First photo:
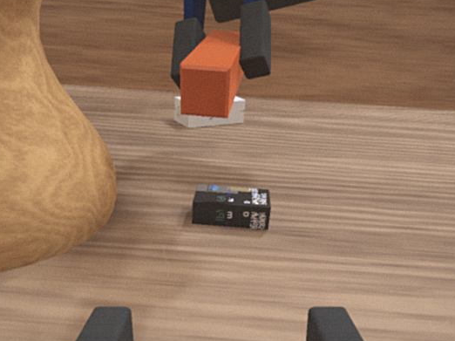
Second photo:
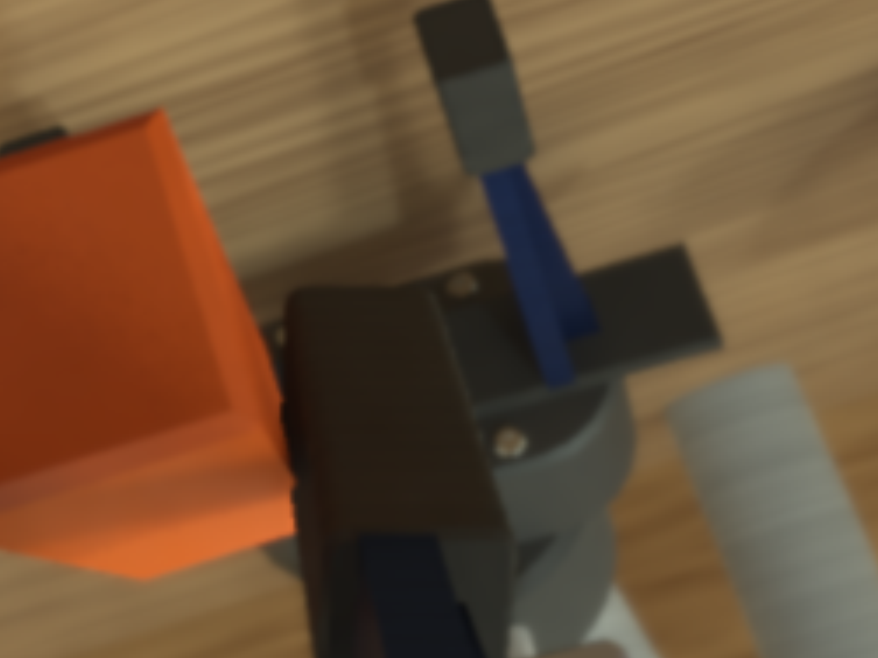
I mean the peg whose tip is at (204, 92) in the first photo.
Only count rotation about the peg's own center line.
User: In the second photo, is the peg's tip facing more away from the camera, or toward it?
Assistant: Away

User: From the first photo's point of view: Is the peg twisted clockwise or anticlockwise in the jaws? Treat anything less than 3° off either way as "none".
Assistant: Clockwise
